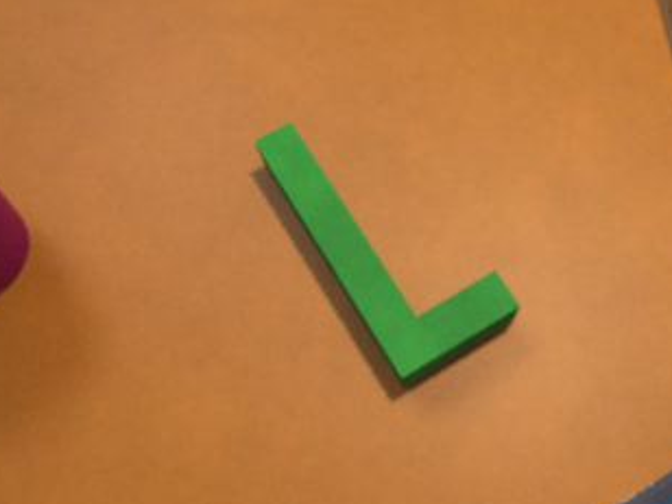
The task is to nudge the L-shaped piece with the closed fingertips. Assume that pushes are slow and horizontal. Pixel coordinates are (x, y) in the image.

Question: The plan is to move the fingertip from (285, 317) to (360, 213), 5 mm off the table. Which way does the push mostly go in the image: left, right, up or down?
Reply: up

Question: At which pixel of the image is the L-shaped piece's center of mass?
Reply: (374, 268)

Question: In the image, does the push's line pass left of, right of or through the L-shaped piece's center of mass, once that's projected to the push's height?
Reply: Left of it

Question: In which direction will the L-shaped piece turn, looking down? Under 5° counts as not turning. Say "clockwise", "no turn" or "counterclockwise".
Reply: clockwise
